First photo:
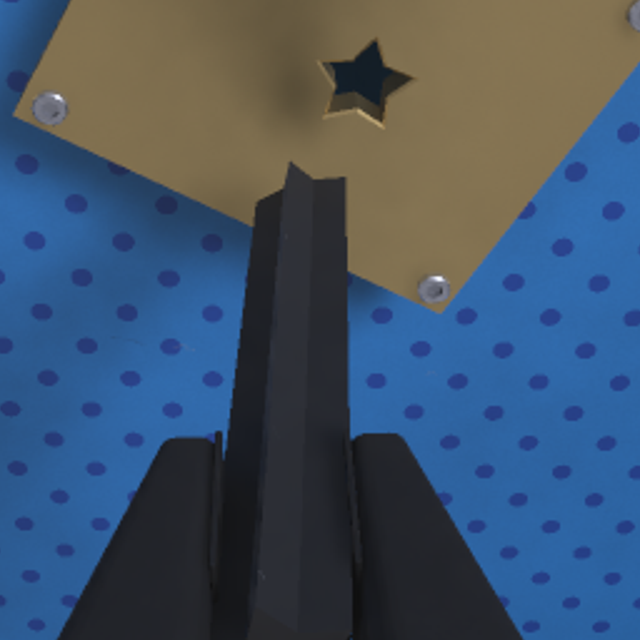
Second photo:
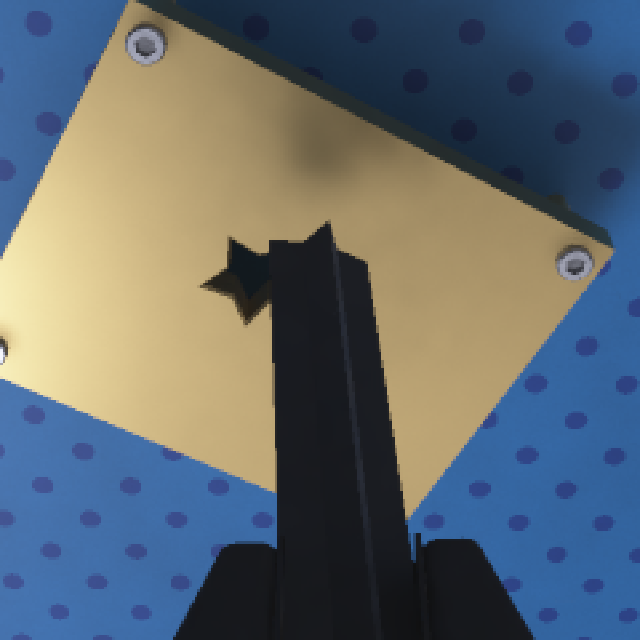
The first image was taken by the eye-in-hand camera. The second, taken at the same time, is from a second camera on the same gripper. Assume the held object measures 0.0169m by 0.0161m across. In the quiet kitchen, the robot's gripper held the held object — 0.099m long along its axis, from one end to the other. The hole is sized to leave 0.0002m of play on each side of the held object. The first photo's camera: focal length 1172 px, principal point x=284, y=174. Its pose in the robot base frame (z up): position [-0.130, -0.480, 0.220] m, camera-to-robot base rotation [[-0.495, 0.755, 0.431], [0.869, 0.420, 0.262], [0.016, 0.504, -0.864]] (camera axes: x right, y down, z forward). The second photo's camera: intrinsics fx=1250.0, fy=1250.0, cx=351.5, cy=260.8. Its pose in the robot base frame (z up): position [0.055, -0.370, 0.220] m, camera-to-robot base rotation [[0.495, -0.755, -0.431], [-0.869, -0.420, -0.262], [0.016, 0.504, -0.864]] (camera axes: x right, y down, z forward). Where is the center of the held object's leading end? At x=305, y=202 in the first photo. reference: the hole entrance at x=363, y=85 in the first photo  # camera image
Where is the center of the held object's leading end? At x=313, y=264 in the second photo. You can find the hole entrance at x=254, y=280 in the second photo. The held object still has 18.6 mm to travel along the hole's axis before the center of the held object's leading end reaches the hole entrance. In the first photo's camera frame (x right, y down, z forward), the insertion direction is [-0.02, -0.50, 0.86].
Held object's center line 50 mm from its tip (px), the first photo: x=297, y=374
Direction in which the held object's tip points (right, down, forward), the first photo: [0.04, -0.47, 0.88]
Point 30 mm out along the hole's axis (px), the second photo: x=244, y=375
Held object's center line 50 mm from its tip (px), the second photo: x=331, y=467
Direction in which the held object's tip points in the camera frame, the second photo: [-0.07, -0.54, 0.84]
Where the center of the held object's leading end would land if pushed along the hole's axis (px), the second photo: x=314, y=212
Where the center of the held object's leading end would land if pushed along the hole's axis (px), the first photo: x=302, y=151
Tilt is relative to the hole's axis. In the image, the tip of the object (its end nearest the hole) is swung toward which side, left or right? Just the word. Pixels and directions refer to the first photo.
right
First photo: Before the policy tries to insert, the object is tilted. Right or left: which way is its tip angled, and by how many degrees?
Right, 3 degrees
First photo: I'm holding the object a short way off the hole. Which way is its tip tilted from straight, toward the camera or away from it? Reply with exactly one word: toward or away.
away
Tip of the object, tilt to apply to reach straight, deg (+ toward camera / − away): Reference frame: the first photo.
3°
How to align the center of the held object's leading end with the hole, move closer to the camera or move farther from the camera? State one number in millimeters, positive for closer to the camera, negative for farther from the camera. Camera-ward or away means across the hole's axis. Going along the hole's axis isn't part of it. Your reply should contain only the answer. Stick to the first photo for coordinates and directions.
13
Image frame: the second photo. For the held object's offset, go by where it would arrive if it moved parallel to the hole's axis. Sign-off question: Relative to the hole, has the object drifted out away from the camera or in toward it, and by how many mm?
In toward the camera, 15 mm
